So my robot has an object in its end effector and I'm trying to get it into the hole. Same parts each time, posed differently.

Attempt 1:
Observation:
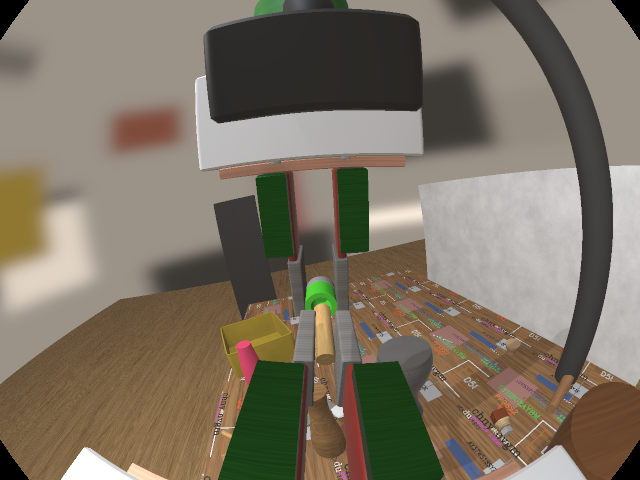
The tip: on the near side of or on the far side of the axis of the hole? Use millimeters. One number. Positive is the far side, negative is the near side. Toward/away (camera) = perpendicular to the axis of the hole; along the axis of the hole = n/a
-2
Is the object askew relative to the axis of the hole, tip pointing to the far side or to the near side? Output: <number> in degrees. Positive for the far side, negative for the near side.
-10
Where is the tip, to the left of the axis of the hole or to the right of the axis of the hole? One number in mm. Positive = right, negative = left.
0
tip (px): [322, 309]

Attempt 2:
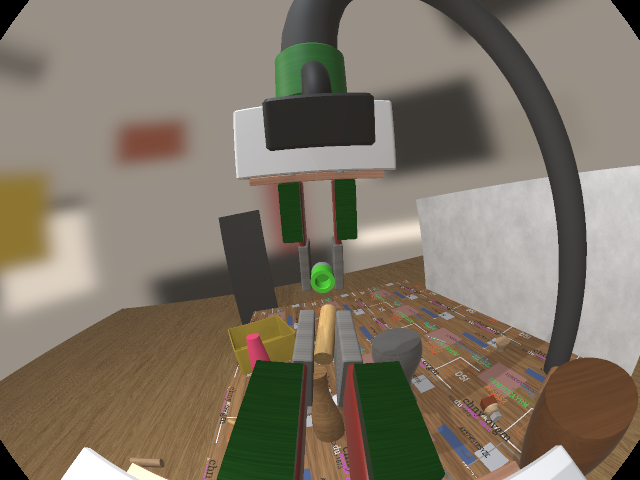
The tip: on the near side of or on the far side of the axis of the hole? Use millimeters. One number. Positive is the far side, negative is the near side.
-3
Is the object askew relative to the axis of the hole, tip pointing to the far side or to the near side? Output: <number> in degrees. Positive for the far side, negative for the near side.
-11
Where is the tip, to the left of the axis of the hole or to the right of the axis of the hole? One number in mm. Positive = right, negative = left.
3
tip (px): [328, 310]

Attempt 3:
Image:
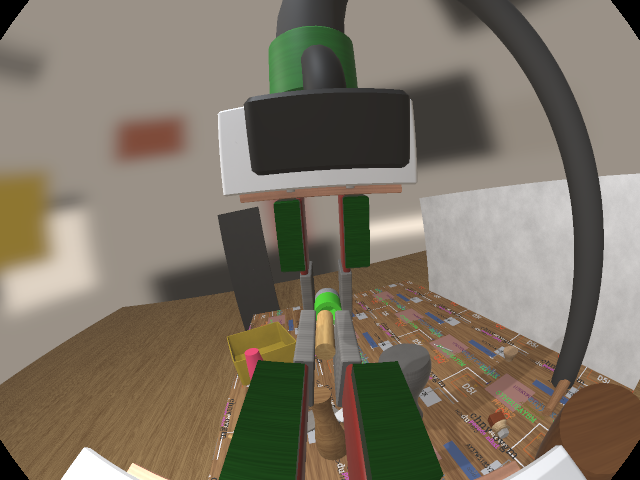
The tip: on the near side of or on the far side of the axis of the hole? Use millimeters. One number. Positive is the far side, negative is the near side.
-11
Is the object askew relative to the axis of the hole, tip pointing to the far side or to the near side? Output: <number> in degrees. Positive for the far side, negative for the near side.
5
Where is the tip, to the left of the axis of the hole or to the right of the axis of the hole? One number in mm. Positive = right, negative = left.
-2
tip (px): [325, 317]

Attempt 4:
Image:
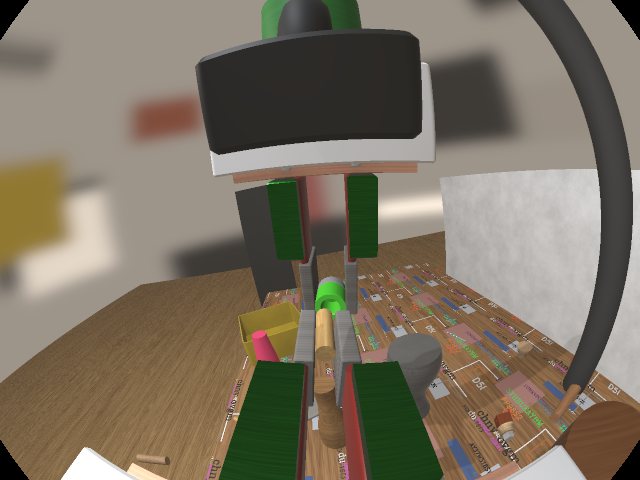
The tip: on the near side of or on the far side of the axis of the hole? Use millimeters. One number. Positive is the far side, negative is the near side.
-1
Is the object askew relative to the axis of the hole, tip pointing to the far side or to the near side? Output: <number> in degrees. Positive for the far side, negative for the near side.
7
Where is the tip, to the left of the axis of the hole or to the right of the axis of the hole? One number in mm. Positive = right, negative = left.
-3
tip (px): [324, 315]

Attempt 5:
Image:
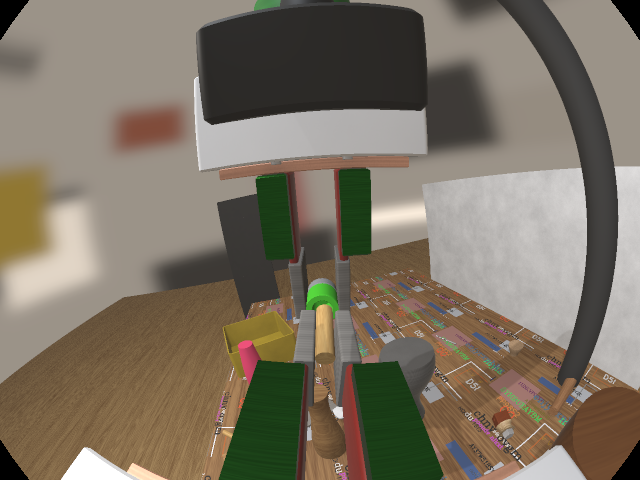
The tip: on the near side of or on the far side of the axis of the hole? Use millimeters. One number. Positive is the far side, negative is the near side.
-1
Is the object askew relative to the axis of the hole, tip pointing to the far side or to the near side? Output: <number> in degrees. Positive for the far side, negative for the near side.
-6
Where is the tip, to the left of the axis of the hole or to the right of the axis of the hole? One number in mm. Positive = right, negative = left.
1
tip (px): [324, 310]

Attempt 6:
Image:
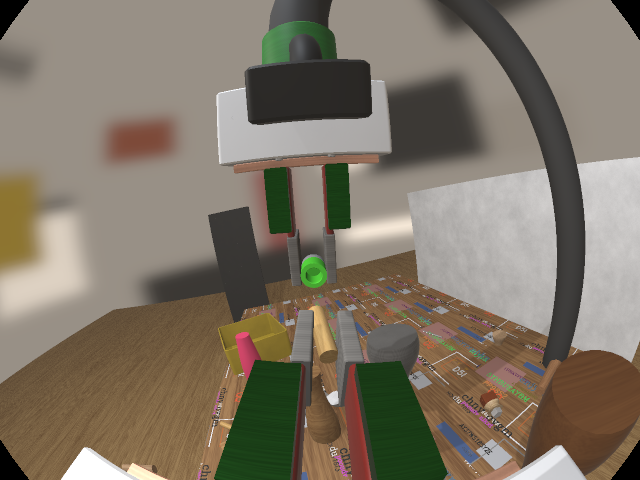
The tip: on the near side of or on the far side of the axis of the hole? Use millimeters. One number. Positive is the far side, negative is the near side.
6
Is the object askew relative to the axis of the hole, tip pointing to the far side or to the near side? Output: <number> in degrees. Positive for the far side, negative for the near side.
-7
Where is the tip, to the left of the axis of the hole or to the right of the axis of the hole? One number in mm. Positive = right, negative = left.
0
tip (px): [315, 312]
